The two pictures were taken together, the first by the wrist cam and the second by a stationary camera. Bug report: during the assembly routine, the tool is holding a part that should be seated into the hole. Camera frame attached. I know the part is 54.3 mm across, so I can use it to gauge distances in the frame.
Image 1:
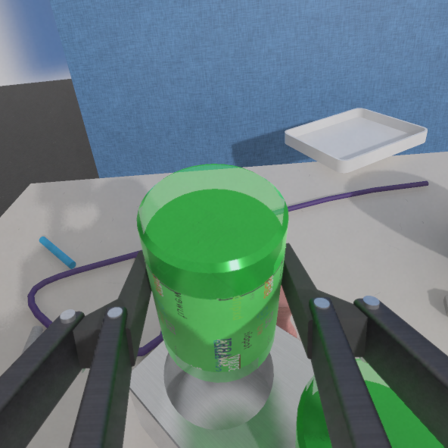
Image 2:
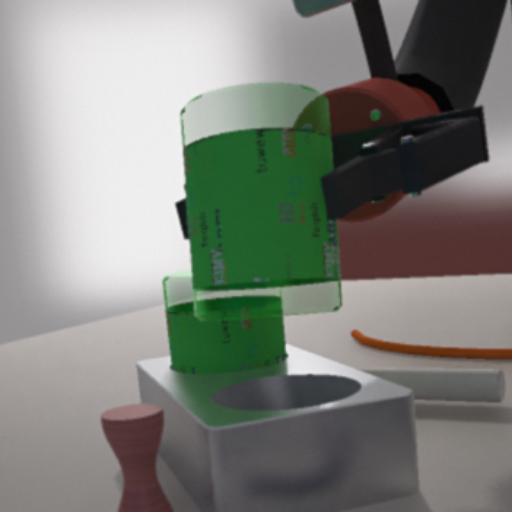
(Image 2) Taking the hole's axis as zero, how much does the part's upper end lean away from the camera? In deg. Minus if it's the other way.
+8
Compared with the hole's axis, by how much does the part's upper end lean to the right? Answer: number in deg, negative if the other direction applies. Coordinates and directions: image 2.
+1
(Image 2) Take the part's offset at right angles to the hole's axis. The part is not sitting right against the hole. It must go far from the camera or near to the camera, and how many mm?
Far from the camera, by 1.8 mm.
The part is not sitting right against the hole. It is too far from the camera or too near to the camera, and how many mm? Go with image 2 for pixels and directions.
Too near to the camera, by 1.8 mm.
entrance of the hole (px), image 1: (217, 366)
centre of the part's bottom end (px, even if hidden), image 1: (218, 322)
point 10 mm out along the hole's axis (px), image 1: (216, 353)
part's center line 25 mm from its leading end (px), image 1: (216, 291)
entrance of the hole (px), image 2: (286, 390)
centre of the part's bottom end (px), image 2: (268, 316)
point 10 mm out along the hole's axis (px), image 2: (283, 364)
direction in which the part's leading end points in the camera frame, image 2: [0.07, 1.00, 0.03]
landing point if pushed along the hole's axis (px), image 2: (275, 392)
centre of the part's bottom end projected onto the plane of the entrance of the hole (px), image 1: (222, 359)
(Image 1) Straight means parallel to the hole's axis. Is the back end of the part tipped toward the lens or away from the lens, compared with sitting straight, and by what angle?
Toward the lens, 8°
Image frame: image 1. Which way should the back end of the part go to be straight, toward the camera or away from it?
Away from the camera, by 8°.
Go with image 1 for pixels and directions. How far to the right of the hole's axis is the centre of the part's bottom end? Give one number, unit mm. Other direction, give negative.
+3.0
